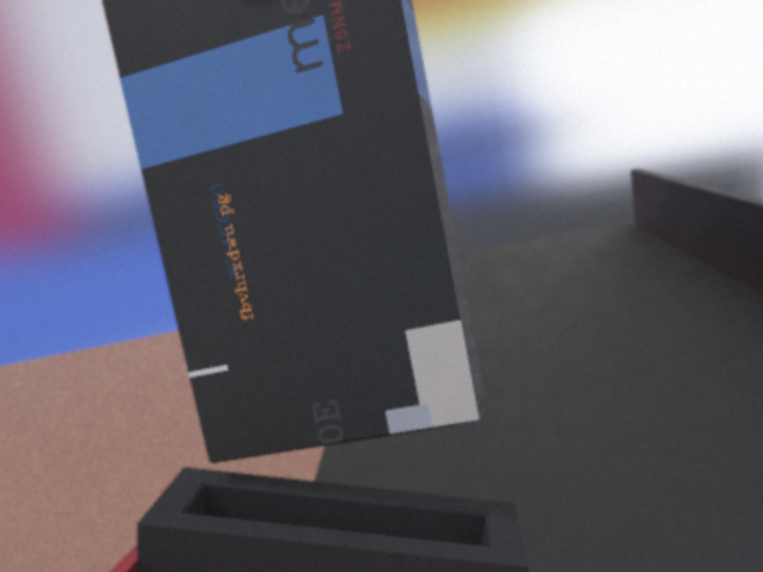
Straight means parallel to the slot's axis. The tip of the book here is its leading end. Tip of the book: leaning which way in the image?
Right
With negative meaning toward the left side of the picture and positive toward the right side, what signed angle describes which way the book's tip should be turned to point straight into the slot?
-16°
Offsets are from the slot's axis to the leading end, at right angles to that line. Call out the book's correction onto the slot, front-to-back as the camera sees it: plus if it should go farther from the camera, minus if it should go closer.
-9.8 mm
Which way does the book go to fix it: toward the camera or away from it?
Toward the camera, 9.8 mm.
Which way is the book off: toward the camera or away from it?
Away from the camera, 9.8 mm.
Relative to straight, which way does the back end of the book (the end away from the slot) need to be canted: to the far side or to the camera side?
Camera side
